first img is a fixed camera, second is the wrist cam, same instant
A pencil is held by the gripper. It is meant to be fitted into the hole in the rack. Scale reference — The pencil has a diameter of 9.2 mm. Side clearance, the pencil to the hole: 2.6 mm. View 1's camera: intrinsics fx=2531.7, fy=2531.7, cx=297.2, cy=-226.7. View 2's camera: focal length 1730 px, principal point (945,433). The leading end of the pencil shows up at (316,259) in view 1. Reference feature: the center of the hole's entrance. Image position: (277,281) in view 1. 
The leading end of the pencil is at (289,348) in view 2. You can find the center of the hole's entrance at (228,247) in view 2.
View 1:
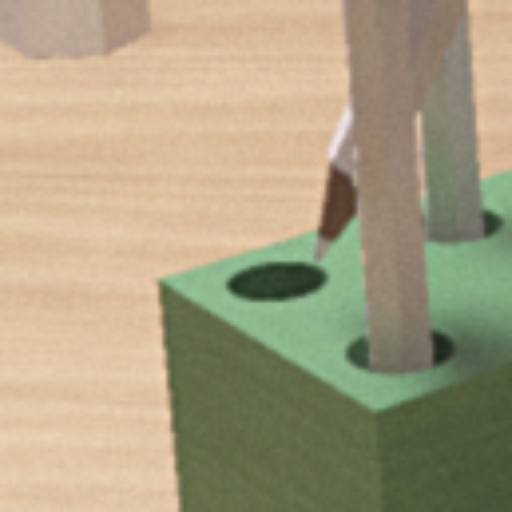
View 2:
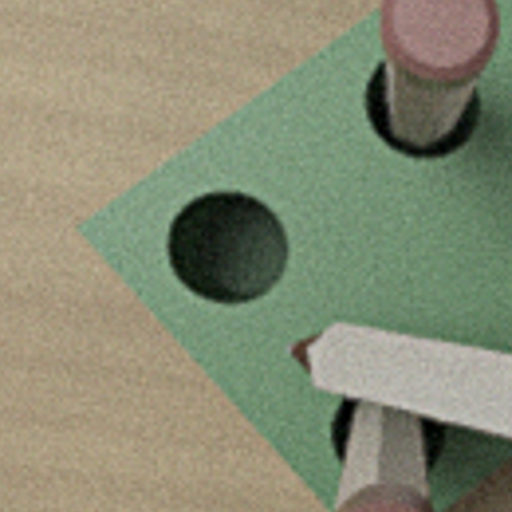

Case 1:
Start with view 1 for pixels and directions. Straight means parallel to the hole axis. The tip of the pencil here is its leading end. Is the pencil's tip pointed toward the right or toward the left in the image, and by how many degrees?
Toward the left, 26°
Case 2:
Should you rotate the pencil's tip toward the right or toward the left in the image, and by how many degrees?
Toward the right, 26°
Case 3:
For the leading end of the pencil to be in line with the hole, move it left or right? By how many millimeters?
Left, 5.6 mm
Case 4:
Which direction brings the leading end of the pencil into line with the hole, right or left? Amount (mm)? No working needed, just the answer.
Left, 5.6 mm
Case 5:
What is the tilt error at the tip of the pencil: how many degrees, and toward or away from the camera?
7° away from the camera
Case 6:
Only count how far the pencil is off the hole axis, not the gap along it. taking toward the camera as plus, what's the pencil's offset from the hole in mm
+13.1 mm
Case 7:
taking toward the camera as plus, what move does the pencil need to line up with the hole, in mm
-13.1 mm
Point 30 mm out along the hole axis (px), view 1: (260,75)
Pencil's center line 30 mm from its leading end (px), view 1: (402,66)
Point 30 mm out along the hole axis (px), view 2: (203,250)
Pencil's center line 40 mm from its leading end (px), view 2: (449,383)
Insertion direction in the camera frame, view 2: [-0.30, -0.11, 0.95]
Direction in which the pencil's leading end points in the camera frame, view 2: [-0.70, -0.13, 0.71]
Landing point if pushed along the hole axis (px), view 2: (293,344)
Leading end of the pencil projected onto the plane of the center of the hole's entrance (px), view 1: (321,315)
